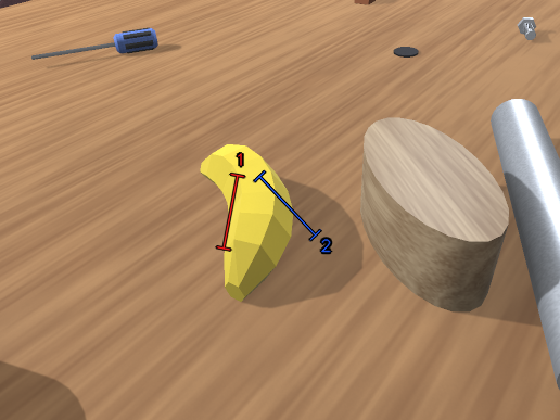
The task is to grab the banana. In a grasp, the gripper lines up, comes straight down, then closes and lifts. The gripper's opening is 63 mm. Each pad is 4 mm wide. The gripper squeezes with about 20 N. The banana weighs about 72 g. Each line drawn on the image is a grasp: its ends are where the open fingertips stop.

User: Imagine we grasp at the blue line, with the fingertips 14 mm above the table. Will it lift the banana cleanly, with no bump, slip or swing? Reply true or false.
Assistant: false
